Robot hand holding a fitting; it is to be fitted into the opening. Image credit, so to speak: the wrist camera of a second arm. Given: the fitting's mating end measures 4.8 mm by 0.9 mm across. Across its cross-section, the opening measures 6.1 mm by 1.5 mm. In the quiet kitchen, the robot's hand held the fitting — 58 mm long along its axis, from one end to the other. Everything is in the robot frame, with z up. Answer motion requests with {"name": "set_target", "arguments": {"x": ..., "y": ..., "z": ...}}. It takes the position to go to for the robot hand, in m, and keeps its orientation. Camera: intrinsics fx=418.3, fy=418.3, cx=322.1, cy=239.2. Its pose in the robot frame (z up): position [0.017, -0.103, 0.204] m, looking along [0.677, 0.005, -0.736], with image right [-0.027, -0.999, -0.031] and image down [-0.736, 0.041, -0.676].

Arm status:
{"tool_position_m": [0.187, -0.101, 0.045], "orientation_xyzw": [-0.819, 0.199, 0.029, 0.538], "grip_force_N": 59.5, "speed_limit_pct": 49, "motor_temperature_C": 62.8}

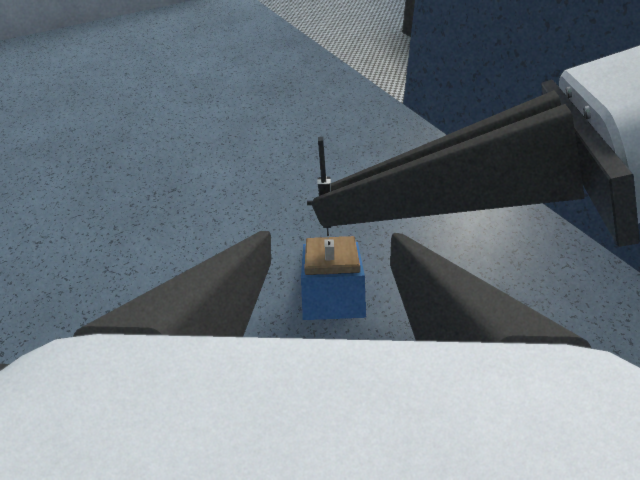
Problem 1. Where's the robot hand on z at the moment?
0.045 m
